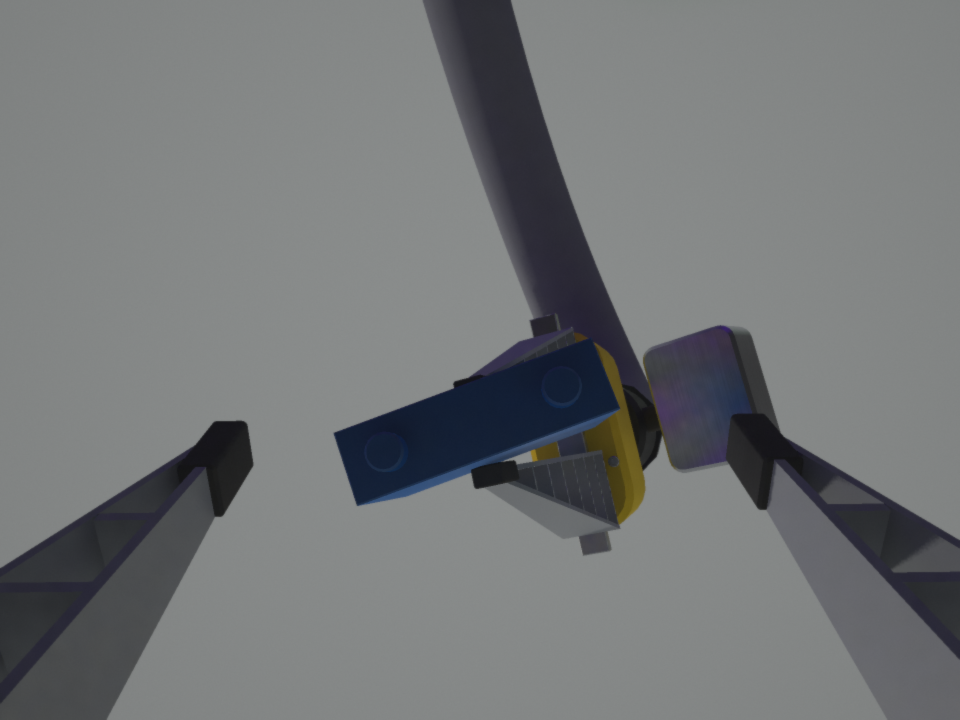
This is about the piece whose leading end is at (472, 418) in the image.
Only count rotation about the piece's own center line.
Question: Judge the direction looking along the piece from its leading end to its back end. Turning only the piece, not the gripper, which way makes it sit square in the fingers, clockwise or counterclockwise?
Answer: Clockwise
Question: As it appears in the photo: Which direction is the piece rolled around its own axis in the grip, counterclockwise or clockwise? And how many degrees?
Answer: 8.2 degrees counterclockwise
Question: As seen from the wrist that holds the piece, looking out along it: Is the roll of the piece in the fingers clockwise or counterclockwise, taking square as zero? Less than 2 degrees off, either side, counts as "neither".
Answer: Clockwise
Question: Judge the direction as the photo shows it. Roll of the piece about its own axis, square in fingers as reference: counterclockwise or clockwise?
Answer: Counterclockwise
